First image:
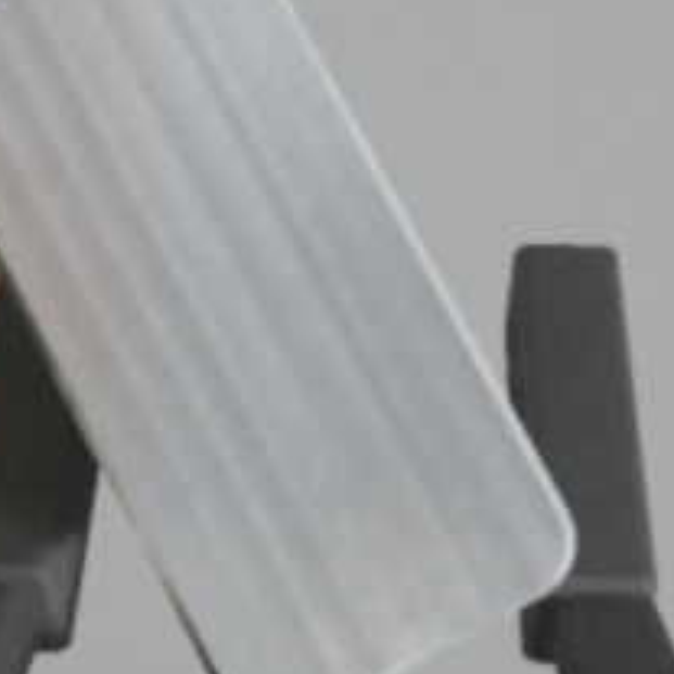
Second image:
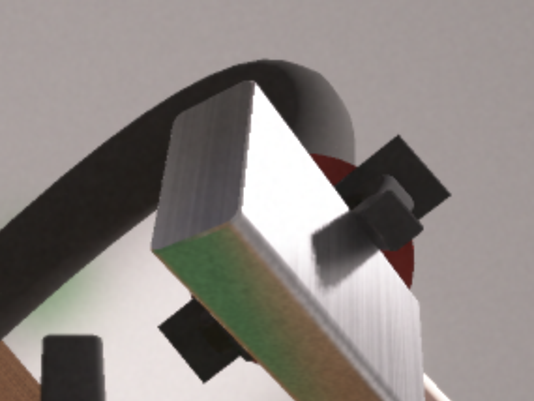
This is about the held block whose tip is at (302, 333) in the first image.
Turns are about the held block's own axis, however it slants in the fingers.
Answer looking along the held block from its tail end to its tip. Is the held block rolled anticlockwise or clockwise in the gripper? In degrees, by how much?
Anticlockwise, 29.6 deg
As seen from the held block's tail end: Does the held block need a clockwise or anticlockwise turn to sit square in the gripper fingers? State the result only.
Clockwise
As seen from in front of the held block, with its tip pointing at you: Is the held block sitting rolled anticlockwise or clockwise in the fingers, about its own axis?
Clockwise
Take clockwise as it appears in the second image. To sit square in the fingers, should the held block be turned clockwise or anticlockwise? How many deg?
Anticlockwise, 29.6 deg
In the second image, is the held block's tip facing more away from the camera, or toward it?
Toward
